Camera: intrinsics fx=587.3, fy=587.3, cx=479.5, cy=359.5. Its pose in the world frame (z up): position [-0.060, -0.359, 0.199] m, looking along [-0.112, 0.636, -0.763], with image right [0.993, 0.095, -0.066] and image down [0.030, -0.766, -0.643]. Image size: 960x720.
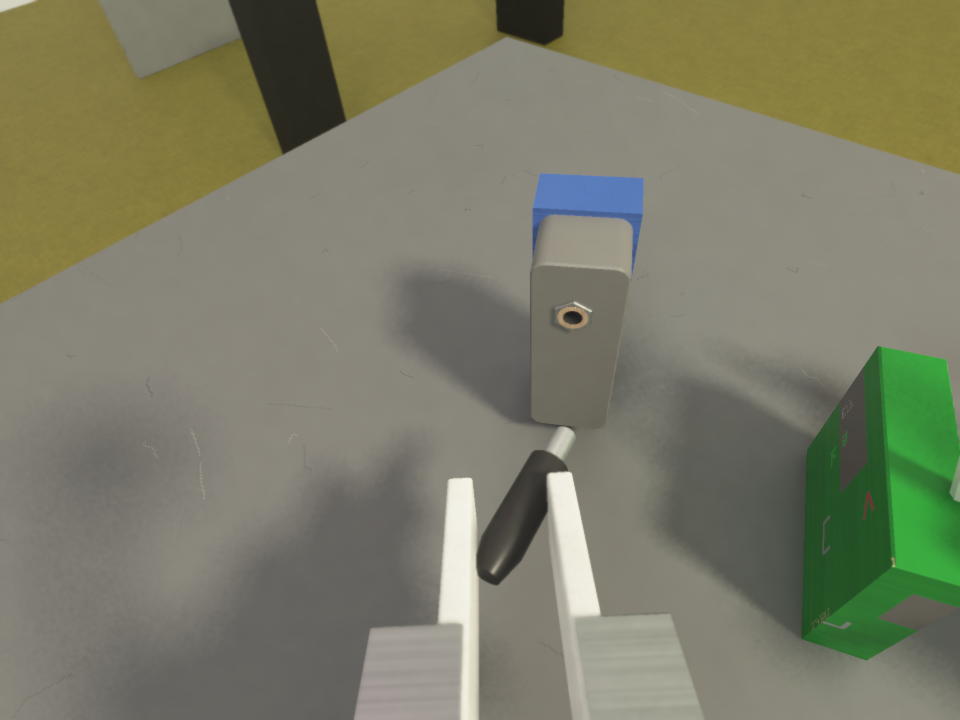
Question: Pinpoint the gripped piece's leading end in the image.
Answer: (567, 431)
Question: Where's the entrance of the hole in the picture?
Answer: (572, 317)
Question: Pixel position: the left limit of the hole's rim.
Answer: (562, 316)
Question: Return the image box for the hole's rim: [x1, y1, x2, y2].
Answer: [562, 310, 582, 324]
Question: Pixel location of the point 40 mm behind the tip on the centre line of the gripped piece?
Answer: (491, 565)
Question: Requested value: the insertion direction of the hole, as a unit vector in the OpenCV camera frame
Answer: [0.18, -0.76, 0.62]
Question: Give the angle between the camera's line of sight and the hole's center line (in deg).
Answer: 46°
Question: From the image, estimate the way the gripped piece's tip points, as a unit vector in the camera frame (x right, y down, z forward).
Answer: [0.49, -0.65, 0.58]
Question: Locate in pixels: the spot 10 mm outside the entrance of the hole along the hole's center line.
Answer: (569, 342)
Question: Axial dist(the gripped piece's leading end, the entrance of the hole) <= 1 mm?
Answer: no
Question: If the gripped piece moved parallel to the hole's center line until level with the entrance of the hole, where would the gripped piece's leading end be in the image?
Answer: (579, 318)
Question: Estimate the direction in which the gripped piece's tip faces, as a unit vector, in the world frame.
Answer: [0.41, 0.91, -0.06]
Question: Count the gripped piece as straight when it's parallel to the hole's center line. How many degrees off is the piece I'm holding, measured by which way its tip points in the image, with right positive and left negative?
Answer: 19°
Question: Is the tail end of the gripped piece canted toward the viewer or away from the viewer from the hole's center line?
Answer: toward
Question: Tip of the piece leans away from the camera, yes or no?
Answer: Yes
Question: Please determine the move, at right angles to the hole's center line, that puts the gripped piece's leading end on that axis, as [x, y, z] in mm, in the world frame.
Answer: [-2.1, 0.2, 0.0]
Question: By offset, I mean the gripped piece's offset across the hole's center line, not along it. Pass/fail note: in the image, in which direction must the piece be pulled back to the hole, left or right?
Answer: Left
